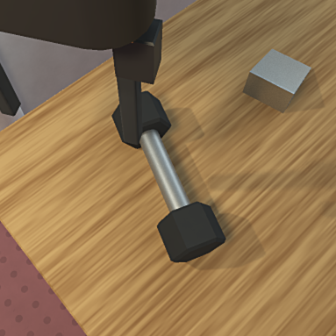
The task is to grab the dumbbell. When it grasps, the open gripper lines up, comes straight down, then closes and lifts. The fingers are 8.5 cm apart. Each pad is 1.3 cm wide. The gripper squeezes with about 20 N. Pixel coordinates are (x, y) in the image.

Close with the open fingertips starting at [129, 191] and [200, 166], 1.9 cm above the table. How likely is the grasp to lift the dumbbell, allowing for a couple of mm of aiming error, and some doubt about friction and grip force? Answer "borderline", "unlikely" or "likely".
likely
